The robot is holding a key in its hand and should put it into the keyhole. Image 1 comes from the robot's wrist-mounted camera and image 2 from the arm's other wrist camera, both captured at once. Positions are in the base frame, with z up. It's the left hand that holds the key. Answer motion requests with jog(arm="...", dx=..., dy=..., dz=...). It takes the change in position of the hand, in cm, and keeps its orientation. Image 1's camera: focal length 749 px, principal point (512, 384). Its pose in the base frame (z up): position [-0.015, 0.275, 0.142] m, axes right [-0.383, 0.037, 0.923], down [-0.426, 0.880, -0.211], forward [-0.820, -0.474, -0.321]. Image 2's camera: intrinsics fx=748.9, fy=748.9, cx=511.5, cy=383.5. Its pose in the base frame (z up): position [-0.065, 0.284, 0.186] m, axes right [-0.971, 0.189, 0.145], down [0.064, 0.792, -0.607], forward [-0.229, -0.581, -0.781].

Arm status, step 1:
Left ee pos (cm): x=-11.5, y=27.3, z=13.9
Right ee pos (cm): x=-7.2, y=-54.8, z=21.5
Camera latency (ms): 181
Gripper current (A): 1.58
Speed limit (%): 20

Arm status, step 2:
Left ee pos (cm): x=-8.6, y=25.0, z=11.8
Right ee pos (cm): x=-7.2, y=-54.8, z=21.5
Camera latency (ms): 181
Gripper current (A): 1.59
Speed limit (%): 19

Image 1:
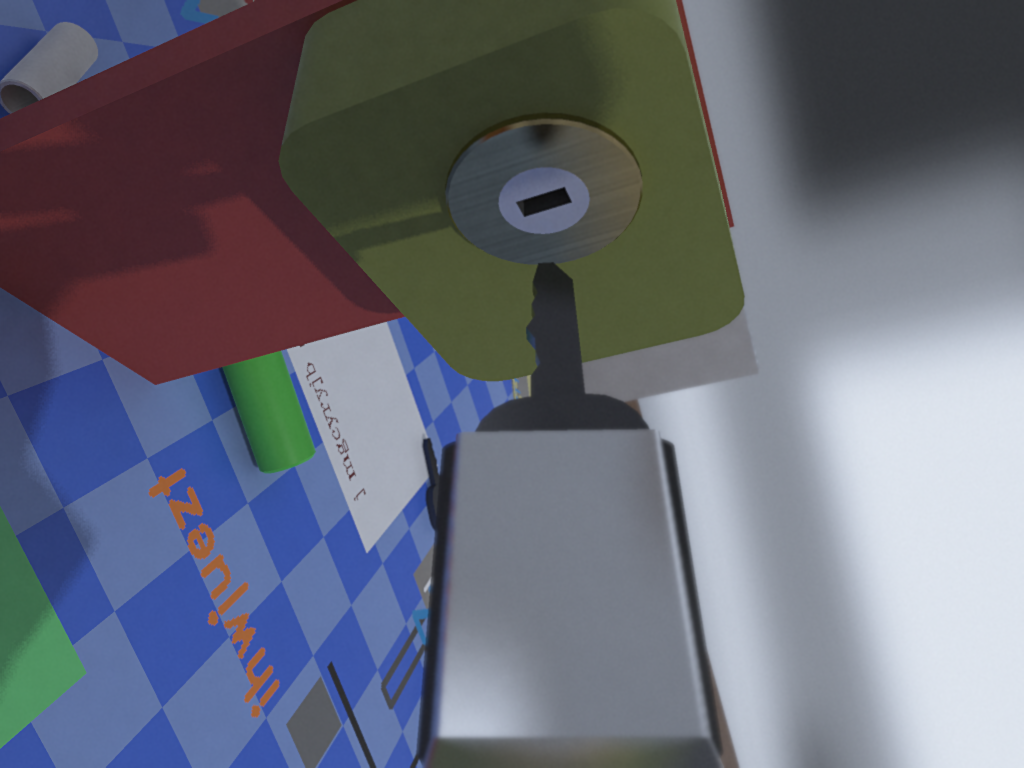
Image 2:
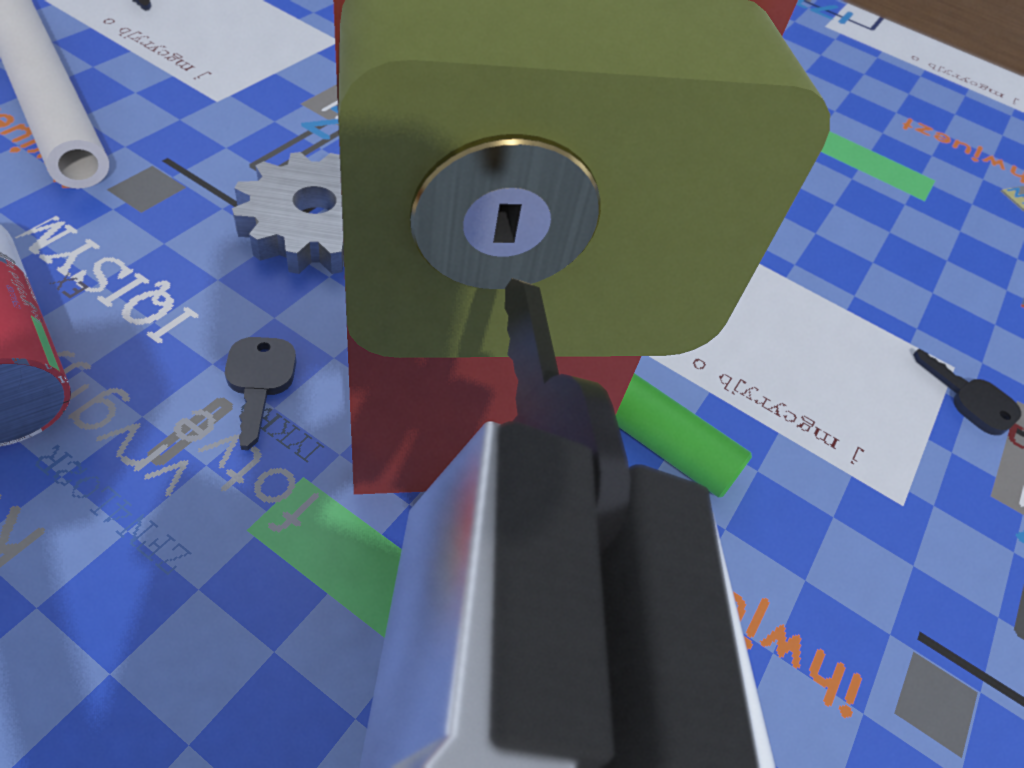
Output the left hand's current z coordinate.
11.8 cm

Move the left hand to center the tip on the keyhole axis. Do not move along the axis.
jog(arm="left", dx=0.0, dy=0.0, dz=0.0)

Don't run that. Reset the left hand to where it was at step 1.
jog(arm="left", dx=-2.9, dy=2.3, dz=2.1)
